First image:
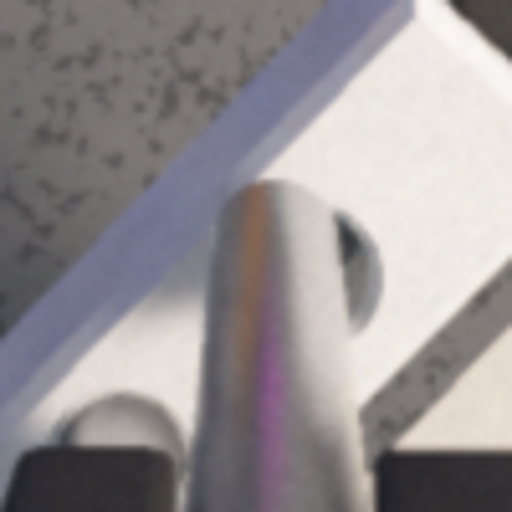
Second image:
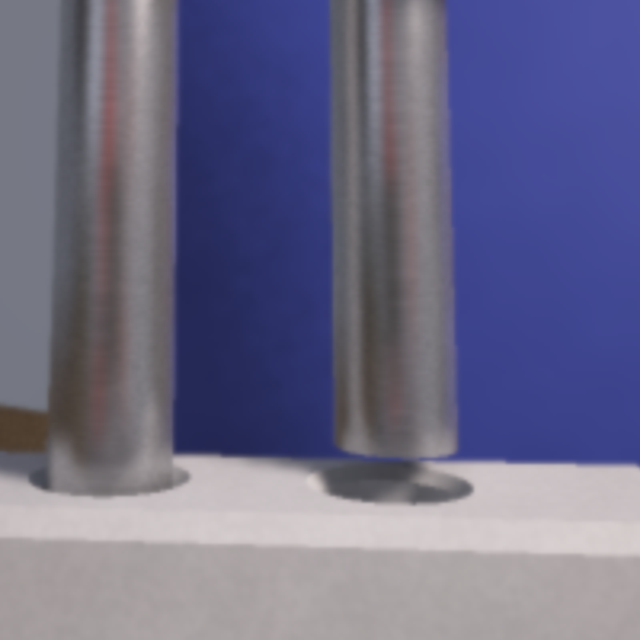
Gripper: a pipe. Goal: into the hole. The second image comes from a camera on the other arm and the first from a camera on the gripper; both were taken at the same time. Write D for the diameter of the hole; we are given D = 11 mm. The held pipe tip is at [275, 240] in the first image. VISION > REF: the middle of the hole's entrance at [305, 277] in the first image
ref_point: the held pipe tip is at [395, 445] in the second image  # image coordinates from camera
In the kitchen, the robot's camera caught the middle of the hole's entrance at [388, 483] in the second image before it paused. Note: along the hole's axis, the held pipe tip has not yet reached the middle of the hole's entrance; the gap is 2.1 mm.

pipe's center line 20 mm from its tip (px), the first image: [275, 349]
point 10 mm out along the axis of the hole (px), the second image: [386, 354]
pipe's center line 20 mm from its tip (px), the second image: [390, 207]
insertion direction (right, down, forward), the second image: [-0.01, 0.99, -0.13]
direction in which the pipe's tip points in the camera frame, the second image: [-0.01, 0.99, -0.13]
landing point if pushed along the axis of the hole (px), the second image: [395, 470]
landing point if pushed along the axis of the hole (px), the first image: [275, 231]
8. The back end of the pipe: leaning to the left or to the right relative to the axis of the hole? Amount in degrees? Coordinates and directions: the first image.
0 degrees
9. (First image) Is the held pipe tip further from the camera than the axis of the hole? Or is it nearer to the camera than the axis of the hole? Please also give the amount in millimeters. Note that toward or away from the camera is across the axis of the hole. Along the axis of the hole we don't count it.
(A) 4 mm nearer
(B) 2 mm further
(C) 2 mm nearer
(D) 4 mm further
A
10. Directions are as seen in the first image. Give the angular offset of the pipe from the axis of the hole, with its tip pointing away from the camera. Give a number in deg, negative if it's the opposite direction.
0
